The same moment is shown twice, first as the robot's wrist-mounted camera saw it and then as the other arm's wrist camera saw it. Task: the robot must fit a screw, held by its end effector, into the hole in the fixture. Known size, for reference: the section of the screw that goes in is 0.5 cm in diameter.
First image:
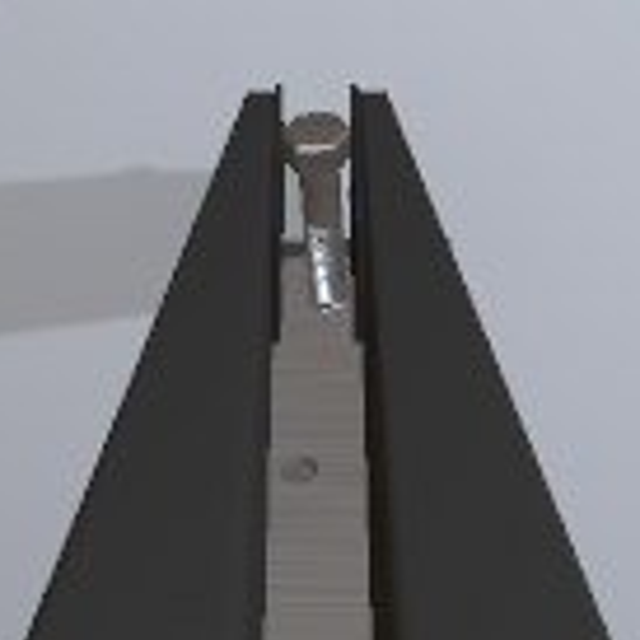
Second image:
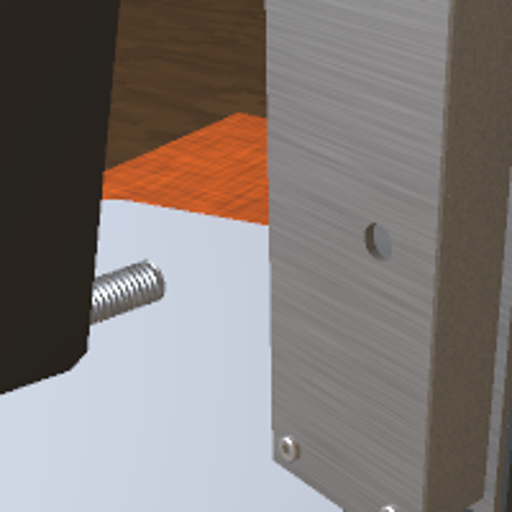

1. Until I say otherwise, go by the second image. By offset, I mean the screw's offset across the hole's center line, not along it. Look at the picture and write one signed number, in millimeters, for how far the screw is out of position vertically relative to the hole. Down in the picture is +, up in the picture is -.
-4.6 mm

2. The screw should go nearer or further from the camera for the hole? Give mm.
Nearer, 3.0 mm.

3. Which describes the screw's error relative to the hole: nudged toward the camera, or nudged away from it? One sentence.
It's nudged away from the camera.
